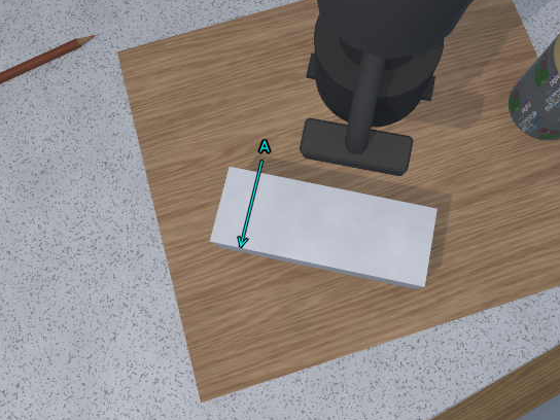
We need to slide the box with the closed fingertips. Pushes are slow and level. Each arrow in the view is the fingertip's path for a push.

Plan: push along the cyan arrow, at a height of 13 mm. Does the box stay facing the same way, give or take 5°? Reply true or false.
false
